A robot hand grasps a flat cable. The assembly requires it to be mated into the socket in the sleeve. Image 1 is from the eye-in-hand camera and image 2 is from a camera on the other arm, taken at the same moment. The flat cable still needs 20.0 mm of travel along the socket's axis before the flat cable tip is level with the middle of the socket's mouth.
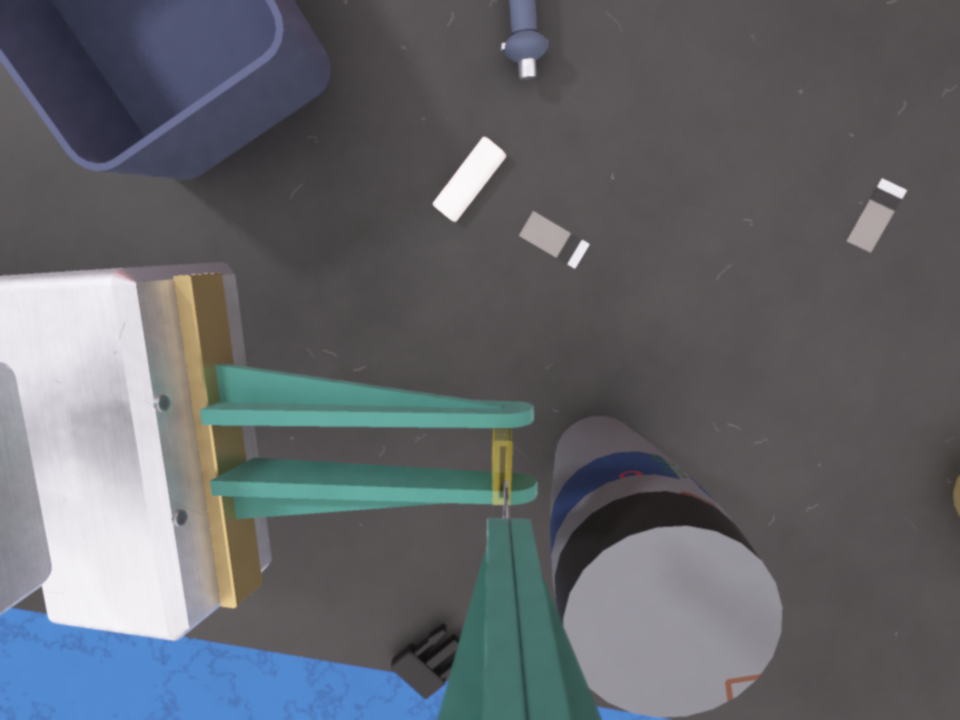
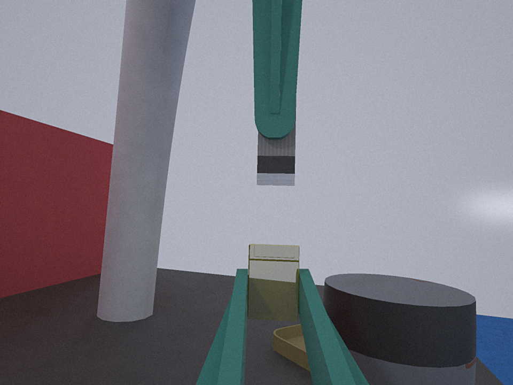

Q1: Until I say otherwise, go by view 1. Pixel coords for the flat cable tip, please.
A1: (504, 508)

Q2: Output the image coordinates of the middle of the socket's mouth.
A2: (502, 473)

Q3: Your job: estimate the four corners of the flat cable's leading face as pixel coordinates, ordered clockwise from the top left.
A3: (504, 479), (507, 480), (505, 535), (502, 535)

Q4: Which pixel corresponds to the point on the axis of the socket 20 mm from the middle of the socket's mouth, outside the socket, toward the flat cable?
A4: (504, 508)

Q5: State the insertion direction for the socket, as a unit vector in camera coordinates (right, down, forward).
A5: [0.01, -0.20, 0.98]

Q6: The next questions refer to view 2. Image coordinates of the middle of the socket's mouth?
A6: (274, 245)

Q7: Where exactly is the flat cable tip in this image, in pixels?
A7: (275, 185)

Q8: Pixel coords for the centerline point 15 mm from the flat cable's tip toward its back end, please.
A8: (276, 141)

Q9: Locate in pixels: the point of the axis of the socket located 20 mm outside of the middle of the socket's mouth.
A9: (275, 185)

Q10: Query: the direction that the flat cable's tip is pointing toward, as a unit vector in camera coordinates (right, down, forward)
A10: [-0.03, 1.00, -0.06]

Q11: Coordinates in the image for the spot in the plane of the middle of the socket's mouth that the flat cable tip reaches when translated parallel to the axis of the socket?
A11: (274, 245)

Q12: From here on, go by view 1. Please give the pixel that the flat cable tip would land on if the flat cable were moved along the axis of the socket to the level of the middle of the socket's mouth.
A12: (502, 473)

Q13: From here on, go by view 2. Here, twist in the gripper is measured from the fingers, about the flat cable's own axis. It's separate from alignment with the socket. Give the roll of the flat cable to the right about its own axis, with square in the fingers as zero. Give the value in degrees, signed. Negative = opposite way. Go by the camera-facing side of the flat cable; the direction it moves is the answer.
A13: 0

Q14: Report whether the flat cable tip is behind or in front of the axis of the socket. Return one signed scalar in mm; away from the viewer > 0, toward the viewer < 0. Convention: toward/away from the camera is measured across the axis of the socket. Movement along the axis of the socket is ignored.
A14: 0

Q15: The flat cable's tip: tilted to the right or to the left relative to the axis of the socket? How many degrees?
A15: 0°
